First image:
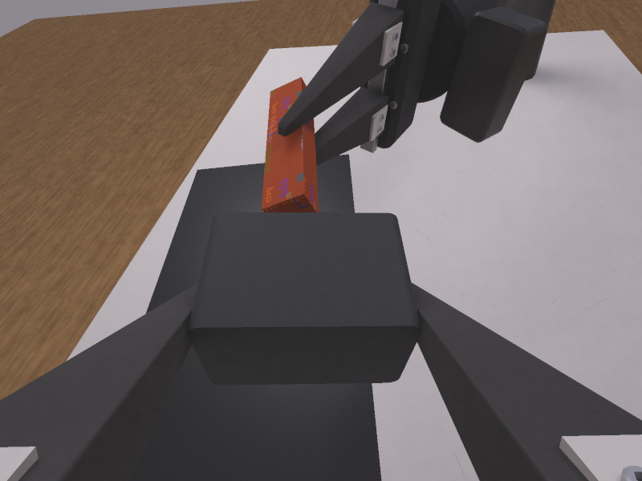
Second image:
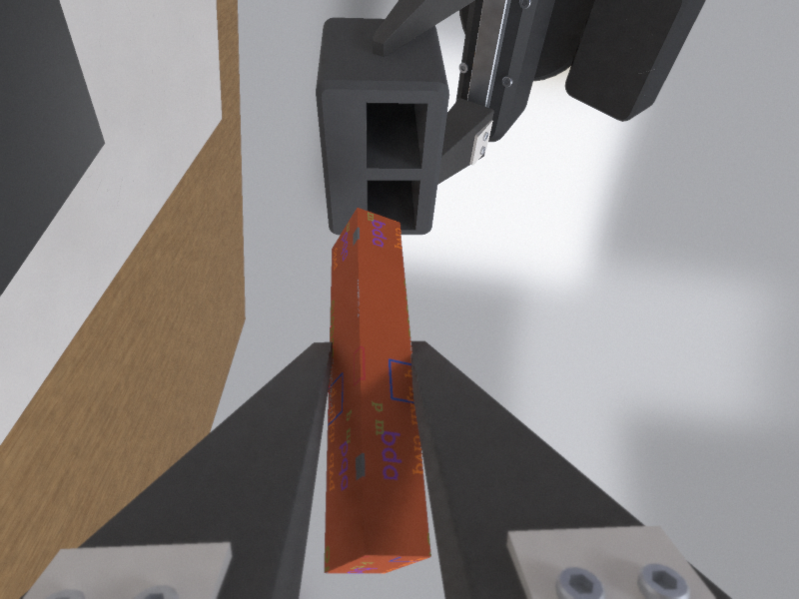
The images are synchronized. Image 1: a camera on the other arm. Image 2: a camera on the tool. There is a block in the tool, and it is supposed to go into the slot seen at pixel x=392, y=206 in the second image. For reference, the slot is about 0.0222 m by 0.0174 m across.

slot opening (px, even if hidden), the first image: [264, 239]
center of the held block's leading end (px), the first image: [290, 212]
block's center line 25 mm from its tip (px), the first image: [291, 171]
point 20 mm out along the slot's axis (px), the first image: [268, 199]
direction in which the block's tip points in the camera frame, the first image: [0.04, 0.77, -0.63]
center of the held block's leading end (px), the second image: [365, 235]
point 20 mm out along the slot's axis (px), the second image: [395, 248]
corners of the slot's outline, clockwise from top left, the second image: [366, 180], [420, 180], [415, 230], [367, 230]
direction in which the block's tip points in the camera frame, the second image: [-0.07, -0.80, 0.60]
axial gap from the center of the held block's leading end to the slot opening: 22.1 mm
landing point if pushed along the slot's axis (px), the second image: [364, 187]
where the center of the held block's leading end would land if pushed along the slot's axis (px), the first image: [289, 256]

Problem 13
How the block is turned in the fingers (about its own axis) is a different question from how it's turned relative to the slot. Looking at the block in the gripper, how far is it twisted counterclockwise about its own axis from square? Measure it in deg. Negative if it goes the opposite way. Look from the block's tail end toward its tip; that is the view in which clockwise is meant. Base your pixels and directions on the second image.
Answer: -26.3

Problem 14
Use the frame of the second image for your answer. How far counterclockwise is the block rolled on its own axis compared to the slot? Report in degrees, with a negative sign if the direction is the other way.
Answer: -26.3

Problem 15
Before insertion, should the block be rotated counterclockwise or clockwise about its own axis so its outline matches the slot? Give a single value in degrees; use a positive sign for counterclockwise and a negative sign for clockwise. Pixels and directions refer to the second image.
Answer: 26.3

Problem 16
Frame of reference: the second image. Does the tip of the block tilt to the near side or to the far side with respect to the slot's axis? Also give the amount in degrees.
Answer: 1.1 degrees to the near side

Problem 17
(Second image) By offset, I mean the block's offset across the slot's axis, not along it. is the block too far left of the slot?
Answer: yes

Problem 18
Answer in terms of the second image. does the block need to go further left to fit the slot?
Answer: no

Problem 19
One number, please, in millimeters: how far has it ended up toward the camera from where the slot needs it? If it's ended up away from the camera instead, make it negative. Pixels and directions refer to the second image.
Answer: +8.3 mm

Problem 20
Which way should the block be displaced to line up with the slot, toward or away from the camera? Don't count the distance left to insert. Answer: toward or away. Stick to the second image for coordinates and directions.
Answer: away

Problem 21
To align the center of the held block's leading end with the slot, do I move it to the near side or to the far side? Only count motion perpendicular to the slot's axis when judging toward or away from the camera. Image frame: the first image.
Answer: near side

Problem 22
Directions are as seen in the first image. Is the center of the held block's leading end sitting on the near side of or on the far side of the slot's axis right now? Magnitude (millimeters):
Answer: 8.6 mm to the far side
